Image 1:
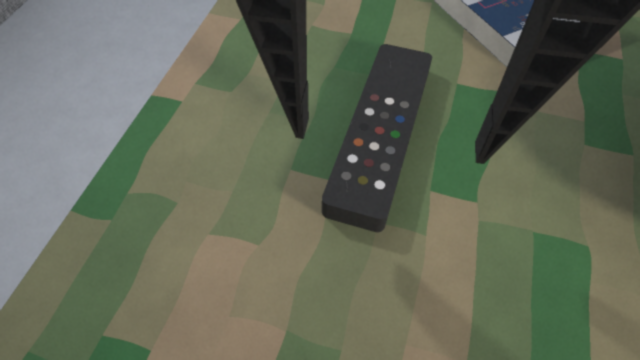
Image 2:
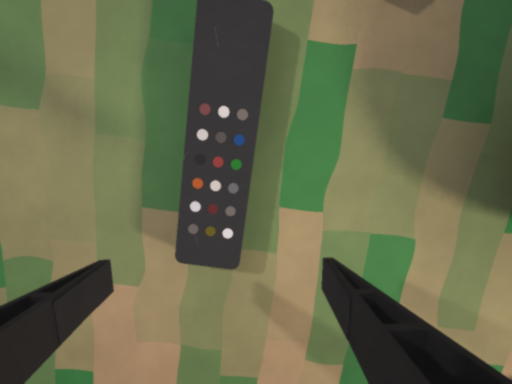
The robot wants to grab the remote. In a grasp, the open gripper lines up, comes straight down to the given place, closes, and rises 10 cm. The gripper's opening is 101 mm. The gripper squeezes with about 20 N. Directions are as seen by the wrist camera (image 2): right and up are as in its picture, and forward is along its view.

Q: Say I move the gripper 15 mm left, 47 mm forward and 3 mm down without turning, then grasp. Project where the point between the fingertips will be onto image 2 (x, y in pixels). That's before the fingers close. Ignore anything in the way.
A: (206, 254)

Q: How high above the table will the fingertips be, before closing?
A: 23 mm

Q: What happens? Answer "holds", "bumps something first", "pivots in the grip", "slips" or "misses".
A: misses

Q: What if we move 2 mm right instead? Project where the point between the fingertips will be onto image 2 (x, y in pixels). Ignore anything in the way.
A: (221, 274)

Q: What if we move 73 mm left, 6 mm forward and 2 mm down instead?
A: (77, 273)

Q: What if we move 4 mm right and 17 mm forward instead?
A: (229, 263)

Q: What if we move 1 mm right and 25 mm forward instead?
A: (226, 259)

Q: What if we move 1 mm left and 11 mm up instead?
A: (215, 252)

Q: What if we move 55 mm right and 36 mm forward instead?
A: (313, 254)
